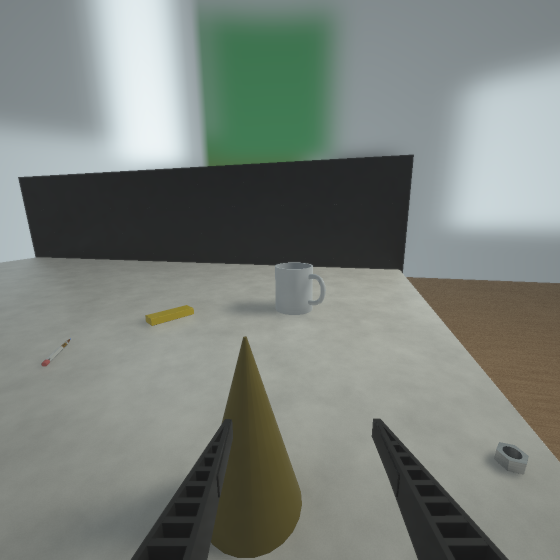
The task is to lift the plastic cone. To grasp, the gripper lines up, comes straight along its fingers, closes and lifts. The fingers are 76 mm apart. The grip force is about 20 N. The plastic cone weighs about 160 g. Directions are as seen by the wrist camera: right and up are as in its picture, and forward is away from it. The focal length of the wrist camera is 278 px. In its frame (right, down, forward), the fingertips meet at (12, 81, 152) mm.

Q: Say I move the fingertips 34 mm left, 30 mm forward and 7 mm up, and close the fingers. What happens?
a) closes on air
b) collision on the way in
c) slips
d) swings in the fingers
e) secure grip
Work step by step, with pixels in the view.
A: Open fingertips: (187, 393) and (304, 392)
Their height above the table: 89 mm
Way in: clear.
The fingers overlap it by 12 mm from their tips.
Width at the pads: 26 mm
Once gripped, the pads press on it about 15° from head-on.
Weight: about 160 g
Center of mass: (250, 461)
The pads can hold that.
Answer: e
